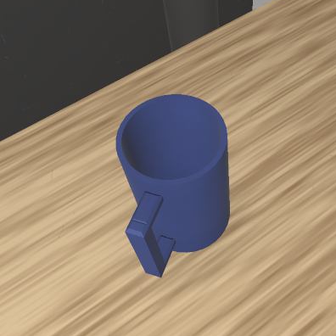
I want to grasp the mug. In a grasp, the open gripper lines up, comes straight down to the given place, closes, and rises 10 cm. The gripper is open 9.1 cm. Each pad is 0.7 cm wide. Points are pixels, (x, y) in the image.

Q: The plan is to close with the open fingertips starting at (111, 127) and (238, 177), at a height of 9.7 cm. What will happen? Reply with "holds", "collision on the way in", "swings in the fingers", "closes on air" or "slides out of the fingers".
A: holds
